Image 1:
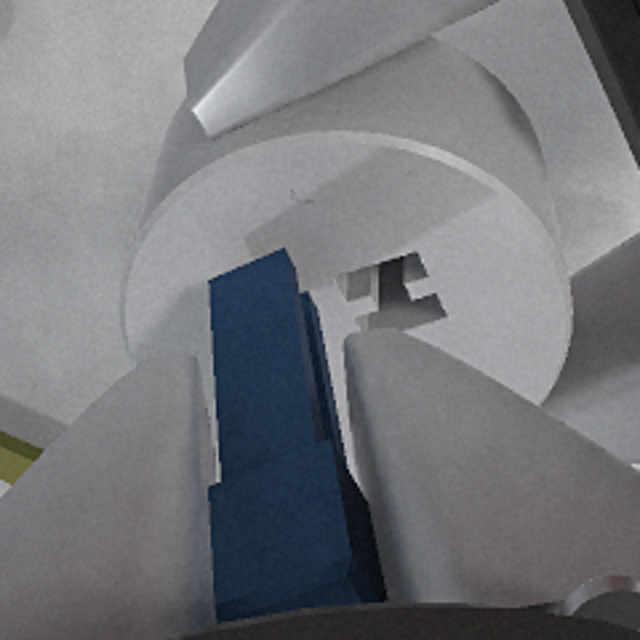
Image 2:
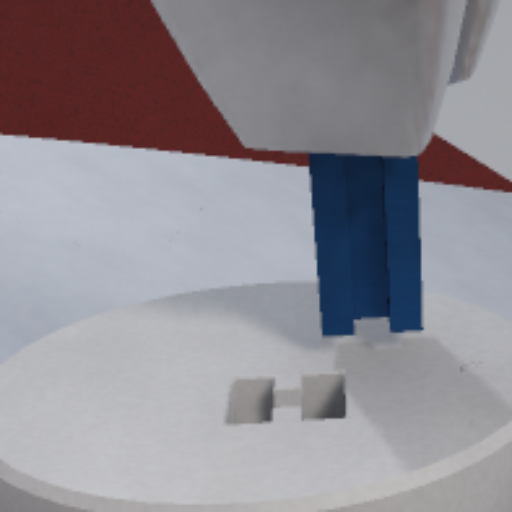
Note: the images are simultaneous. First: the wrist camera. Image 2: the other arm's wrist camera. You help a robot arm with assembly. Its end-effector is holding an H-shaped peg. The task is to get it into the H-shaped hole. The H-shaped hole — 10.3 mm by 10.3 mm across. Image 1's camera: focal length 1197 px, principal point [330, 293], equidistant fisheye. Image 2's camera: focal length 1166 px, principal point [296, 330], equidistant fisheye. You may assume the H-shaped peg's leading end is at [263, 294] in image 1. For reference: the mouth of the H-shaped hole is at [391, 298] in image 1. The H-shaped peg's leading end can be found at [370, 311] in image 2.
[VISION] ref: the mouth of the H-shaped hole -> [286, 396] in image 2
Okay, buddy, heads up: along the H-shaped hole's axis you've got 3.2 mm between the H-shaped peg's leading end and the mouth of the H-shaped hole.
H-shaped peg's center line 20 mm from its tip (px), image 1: [277, 402]
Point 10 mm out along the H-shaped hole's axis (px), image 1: [391, 353]
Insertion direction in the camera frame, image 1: [0.04, -0.60, 0.80]
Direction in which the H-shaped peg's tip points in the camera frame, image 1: [-0.11, -0.55, 0.83]
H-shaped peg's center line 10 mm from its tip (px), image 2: [365, 217]
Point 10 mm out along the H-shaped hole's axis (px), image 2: [277, 289]
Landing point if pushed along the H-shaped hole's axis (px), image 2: [371, 341]
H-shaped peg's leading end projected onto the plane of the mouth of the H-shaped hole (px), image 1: [266, 277]
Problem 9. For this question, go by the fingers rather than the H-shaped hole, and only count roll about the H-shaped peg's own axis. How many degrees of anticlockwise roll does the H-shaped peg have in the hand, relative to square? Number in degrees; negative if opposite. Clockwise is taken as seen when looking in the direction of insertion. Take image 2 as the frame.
19
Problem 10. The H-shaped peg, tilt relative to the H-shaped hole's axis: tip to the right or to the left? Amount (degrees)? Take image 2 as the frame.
0 degrees
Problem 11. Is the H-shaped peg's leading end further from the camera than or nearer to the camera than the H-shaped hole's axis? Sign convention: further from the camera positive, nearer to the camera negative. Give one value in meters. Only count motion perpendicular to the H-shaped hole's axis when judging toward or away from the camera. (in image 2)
0.0124
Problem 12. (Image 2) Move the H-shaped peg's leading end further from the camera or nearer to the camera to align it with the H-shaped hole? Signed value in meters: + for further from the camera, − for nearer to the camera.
-0.0124
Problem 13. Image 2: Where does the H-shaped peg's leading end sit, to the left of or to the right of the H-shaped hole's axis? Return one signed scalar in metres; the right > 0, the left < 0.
0.0082
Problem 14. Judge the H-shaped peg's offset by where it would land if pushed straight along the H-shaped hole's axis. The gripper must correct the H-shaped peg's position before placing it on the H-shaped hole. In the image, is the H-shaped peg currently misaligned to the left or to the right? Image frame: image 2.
To the right
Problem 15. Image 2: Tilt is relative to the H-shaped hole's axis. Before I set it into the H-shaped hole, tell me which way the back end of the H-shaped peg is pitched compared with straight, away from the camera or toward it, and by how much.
Toward the camera by 10°
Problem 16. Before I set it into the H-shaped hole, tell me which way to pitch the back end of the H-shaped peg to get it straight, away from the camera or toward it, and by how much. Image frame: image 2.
Away from the camera by 10°
